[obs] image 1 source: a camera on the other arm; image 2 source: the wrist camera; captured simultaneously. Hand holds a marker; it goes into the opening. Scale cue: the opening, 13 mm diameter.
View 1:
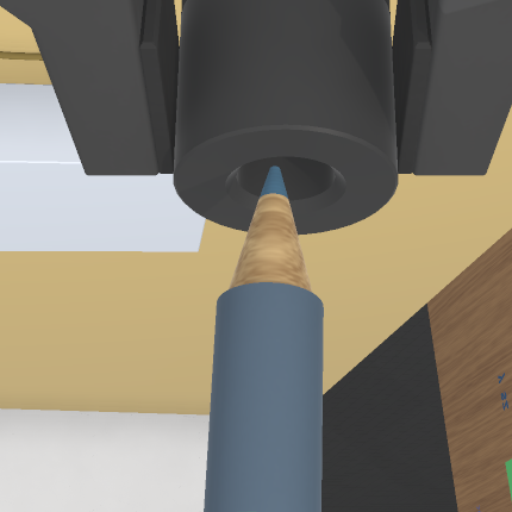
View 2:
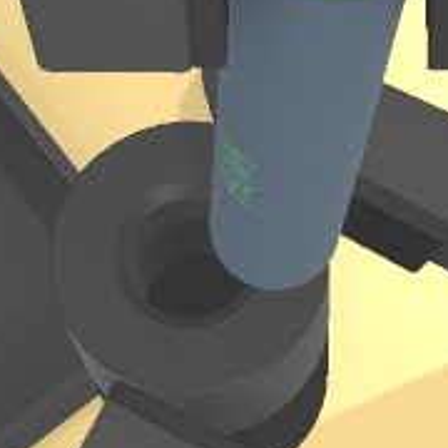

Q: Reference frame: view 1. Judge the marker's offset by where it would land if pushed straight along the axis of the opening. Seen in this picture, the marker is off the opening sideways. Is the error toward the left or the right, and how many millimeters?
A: Toward the left, 1.4 mm
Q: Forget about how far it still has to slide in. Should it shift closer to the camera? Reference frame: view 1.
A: No
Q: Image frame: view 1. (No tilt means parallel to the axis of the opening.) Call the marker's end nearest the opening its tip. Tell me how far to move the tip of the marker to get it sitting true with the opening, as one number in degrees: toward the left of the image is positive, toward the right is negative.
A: 2°
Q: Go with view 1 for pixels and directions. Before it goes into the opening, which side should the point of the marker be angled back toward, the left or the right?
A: It should be angled back toward the left.
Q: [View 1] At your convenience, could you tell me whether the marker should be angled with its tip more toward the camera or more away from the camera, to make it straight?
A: Toward
